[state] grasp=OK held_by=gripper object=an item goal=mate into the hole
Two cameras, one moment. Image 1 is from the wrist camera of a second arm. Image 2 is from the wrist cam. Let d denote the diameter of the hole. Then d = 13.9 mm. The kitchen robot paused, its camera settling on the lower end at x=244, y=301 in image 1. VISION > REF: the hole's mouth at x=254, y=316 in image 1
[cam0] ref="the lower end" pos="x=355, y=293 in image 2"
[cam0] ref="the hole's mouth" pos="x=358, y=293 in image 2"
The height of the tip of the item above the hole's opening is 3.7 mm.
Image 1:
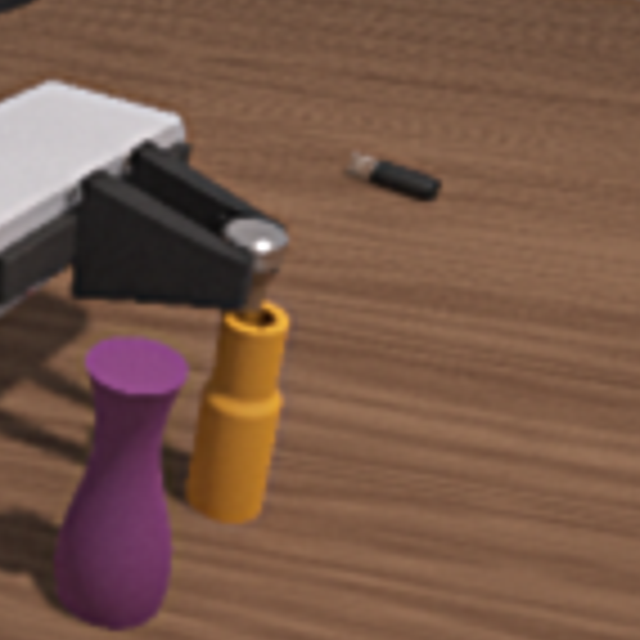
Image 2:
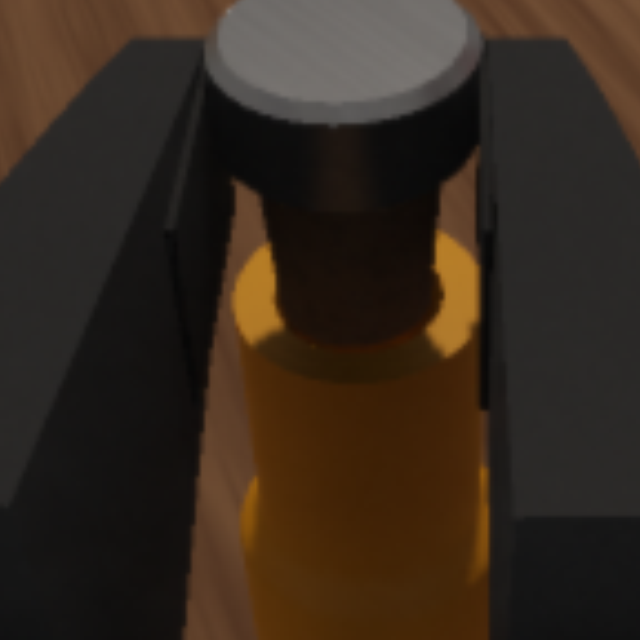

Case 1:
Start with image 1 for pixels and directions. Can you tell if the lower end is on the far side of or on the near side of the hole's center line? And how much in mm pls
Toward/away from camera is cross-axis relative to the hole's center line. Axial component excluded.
Far side, 1.2 mm
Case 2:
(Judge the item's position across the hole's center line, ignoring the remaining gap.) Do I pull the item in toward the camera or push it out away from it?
Pull it in toward the camera, 1.2 mm.
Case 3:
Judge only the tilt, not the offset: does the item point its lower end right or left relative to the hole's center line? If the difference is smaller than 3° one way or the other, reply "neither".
neither
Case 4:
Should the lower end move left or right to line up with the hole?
Right
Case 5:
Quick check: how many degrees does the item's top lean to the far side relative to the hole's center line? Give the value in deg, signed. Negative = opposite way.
0
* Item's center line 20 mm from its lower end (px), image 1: x=254, y=245
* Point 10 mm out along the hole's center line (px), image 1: x=259, y=288
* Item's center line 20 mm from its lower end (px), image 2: x=344, y=85
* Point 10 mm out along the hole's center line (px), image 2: x=353, y=199
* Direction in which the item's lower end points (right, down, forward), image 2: [0.00, 0.78, 0.62]
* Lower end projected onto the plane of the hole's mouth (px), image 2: x=357, y=327
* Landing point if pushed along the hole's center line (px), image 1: x=242, y=312
